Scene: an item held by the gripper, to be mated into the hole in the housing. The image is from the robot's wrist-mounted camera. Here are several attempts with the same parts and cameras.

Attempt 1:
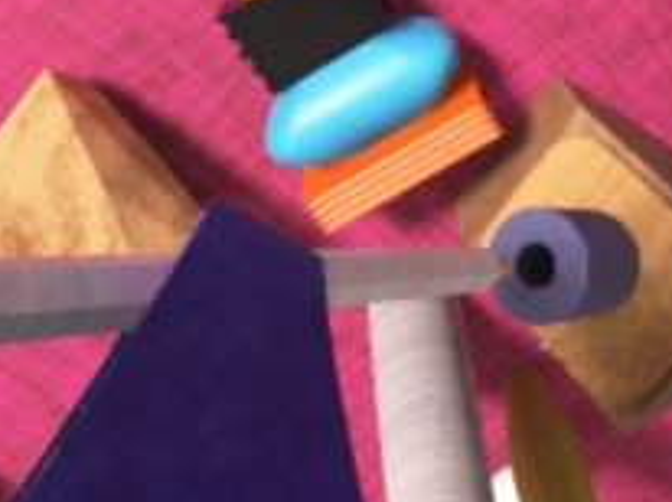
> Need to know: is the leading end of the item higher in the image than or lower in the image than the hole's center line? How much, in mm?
Higher, 0.3 mm
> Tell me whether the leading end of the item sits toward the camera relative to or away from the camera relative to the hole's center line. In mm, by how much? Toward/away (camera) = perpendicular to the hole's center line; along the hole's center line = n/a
Away, 0.2 mm
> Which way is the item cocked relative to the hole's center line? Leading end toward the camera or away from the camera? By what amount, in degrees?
0 degrees

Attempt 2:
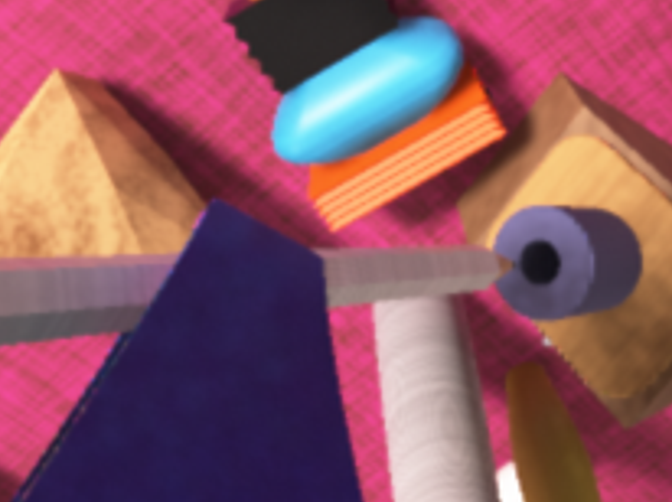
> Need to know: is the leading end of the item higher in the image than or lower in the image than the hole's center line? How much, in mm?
0.0 mm
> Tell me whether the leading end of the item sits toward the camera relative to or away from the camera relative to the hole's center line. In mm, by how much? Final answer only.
0.0 mm
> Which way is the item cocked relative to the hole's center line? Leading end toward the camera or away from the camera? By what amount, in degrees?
0 degrees

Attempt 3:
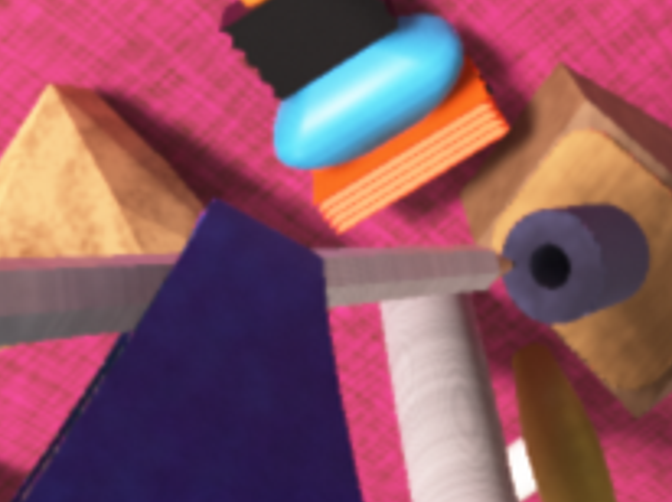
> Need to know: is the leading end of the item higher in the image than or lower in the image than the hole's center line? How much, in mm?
Higher, 1.8 mm
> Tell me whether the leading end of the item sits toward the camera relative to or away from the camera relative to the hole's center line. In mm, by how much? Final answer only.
Away, 1.1 mm

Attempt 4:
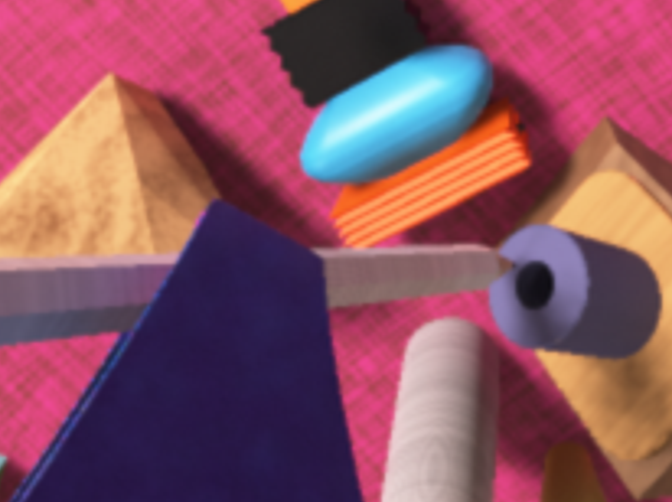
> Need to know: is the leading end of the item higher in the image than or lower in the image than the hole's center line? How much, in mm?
Higher, 2.7 mm
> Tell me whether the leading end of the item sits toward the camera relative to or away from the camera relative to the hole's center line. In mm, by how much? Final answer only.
Away, 4.0 mm
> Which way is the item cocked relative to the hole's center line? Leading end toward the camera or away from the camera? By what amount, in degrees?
Away, 11 degrees
